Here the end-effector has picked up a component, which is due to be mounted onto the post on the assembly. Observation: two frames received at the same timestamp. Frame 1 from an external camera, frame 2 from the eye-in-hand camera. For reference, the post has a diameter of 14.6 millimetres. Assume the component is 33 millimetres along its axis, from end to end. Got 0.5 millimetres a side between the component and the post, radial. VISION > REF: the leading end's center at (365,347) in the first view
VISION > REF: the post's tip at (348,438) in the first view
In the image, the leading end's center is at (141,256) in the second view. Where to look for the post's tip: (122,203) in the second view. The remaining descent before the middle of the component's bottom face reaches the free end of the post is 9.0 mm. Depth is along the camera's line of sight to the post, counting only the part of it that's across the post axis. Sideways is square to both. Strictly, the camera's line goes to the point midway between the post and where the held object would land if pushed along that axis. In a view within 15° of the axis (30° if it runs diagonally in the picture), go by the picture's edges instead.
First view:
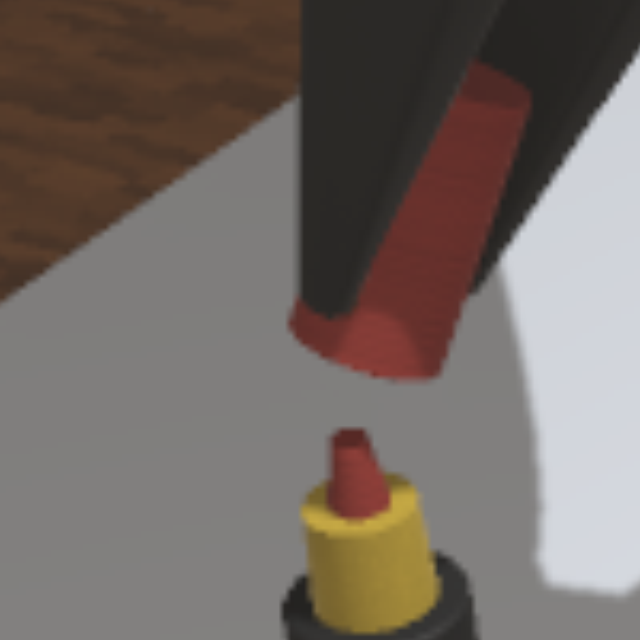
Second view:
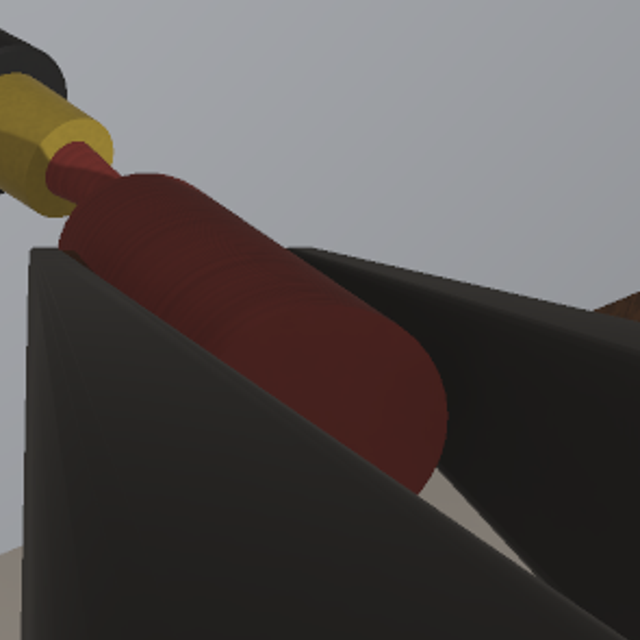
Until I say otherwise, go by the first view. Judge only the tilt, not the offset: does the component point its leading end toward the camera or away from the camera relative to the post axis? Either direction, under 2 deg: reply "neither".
Toward
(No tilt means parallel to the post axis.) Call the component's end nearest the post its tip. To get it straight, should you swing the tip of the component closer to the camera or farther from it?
farther
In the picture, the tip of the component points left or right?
left
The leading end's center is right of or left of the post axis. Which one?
Right
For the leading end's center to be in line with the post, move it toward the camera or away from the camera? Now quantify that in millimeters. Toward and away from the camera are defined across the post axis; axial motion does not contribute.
Toward, 4.2 mm
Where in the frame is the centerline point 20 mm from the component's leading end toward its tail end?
(418,185)
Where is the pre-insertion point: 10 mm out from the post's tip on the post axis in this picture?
(335,364)
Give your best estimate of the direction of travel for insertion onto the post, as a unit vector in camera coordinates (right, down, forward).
[0.00, 0.81, 0.59]
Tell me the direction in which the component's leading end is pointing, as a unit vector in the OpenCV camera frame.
[-0.37, 0.88, 0.32]
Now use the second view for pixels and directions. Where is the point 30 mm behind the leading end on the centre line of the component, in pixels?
(293,402)
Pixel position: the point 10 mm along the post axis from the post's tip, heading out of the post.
(190,247)
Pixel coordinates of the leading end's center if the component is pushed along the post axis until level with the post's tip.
(82,214)
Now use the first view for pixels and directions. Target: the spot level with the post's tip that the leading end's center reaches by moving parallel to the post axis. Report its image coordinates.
(376,414)
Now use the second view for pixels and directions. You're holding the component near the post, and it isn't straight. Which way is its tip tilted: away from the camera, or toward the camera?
away
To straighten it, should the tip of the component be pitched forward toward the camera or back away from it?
The tip should be pitched forward toward the camera.
